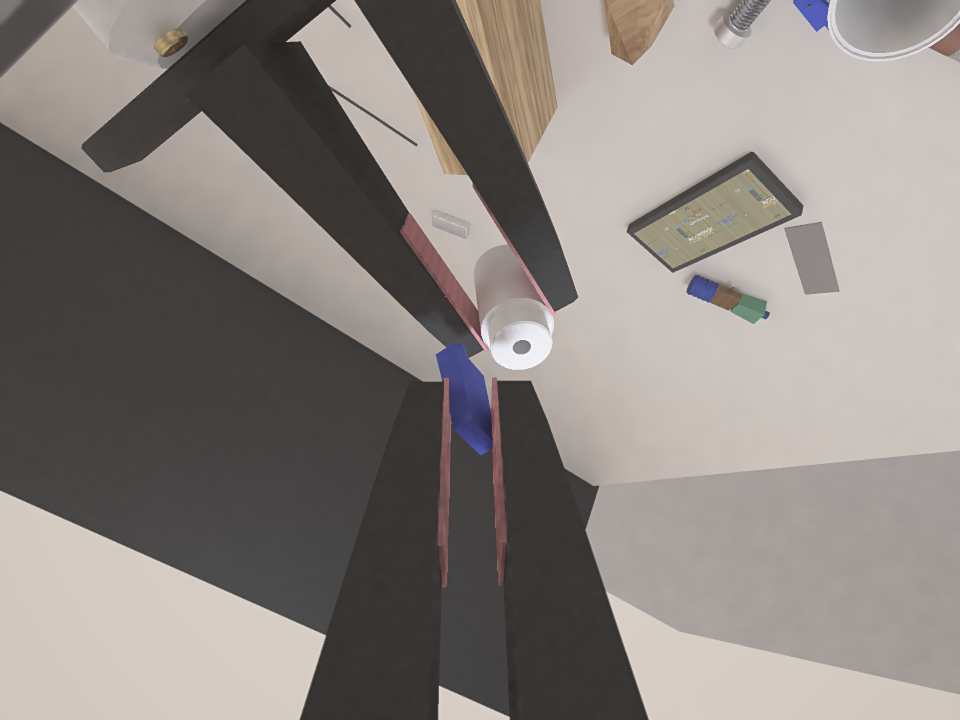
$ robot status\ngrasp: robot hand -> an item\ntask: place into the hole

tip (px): (456, 350)
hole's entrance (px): (521, 347)
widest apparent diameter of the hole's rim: 19 px
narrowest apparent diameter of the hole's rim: 14 px
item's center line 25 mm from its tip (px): (476, 436)
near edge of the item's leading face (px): (455, 343)
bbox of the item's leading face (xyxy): [448, 343, 465, 357]
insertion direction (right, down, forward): [-0.08, -0.64, 0.77]
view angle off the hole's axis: 39°
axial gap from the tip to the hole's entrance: 0.3 mm
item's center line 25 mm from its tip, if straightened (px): (464, 441)
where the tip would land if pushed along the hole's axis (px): (456, 349)
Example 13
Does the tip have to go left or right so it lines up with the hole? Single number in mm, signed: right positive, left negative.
13.4
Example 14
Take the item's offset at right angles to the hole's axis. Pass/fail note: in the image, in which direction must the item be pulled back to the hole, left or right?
Right
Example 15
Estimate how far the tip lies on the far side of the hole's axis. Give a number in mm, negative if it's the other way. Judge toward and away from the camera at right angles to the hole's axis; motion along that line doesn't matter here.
-2.1
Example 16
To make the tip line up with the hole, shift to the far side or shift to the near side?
far side
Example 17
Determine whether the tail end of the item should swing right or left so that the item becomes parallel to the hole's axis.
left
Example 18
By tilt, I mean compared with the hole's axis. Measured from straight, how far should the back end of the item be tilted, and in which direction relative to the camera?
2°, away from the camera
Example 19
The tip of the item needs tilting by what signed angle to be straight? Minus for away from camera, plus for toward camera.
+2°
